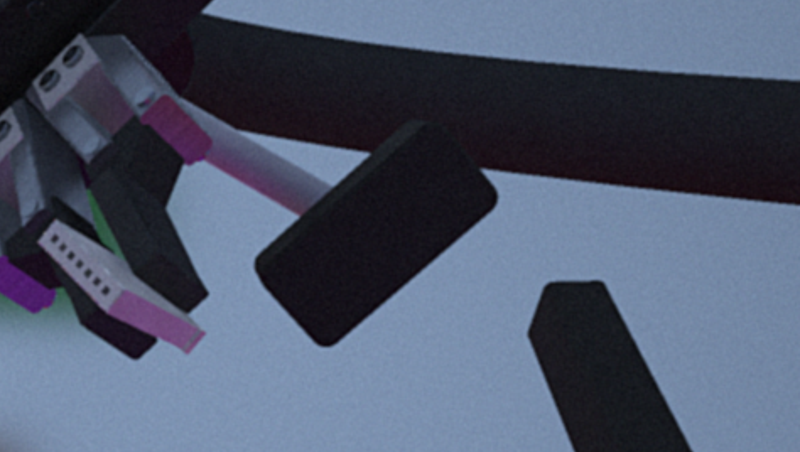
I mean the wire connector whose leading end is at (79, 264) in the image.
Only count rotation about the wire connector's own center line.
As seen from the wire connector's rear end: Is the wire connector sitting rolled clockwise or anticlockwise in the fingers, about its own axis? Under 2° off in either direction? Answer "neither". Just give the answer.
clockwise

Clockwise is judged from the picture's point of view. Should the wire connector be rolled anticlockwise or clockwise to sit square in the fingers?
clockwise

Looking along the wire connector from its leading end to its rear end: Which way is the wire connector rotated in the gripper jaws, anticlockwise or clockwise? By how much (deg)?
9° anticlockwise

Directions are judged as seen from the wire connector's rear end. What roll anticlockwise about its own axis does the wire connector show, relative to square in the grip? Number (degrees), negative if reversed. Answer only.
-9
